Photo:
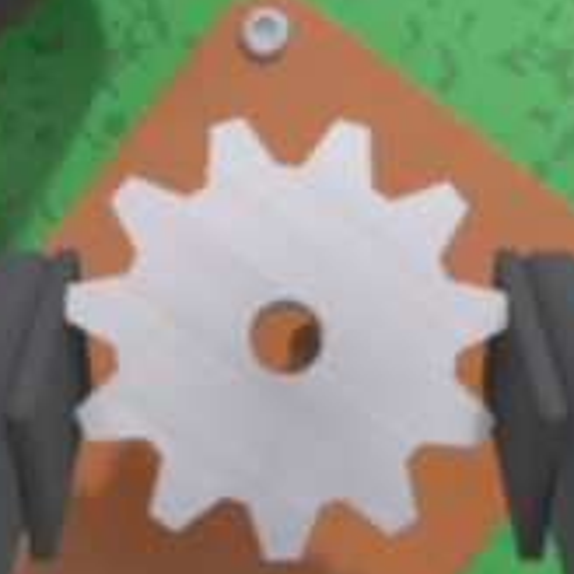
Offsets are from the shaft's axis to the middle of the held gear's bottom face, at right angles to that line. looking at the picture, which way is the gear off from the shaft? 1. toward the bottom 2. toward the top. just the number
2
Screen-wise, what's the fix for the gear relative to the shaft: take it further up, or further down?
Take it further down on the screen.
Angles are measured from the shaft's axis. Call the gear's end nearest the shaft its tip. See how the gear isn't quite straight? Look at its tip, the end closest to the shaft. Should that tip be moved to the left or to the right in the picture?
Right
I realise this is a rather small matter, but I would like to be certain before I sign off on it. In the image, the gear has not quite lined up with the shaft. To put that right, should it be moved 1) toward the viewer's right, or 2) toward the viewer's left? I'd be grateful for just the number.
1
